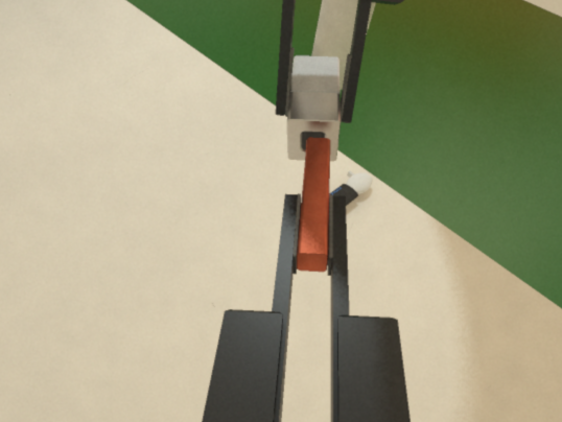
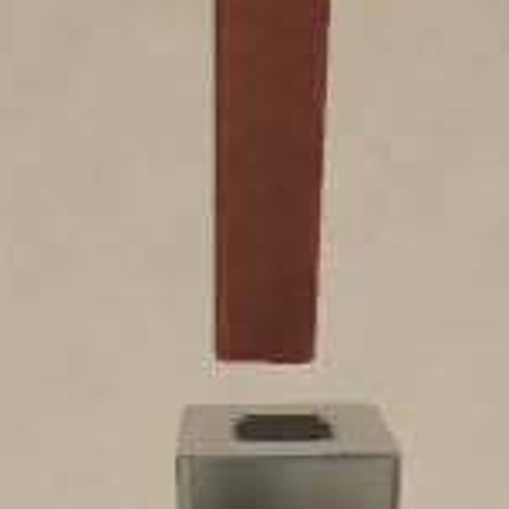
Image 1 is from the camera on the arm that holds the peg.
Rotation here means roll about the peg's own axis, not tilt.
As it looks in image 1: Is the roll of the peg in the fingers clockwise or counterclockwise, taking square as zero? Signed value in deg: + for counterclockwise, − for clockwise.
0
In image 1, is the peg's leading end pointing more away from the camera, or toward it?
away
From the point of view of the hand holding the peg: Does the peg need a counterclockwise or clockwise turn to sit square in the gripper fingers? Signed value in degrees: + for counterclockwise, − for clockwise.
0
